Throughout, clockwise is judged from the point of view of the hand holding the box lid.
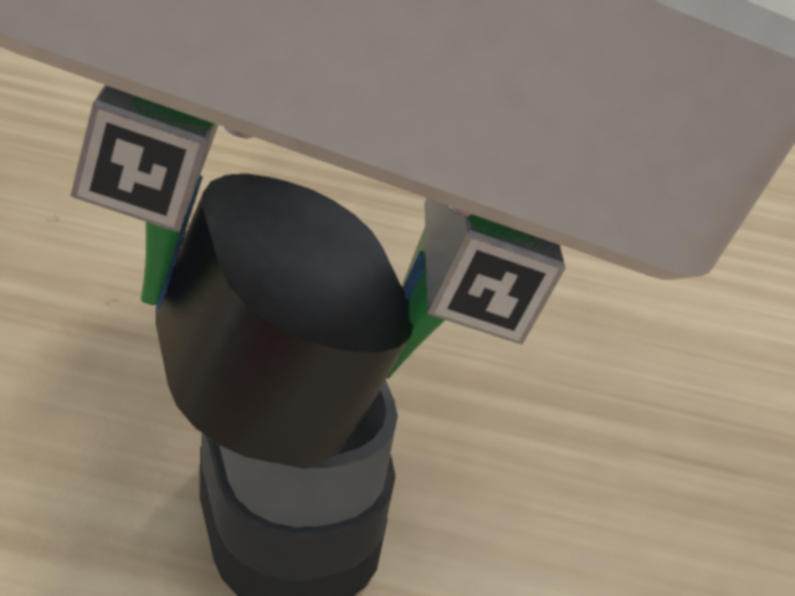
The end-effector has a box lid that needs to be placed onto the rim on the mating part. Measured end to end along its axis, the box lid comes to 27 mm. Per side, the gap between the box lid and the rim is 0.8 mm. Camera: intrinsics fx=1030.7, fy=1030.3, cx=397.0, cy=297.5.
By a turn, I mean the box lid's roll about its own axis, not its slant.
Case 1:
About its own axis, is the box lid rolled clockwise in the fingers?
No
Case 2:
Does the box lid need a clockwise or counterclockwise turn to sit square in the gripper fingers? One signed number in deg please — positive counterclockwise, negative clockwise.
-19
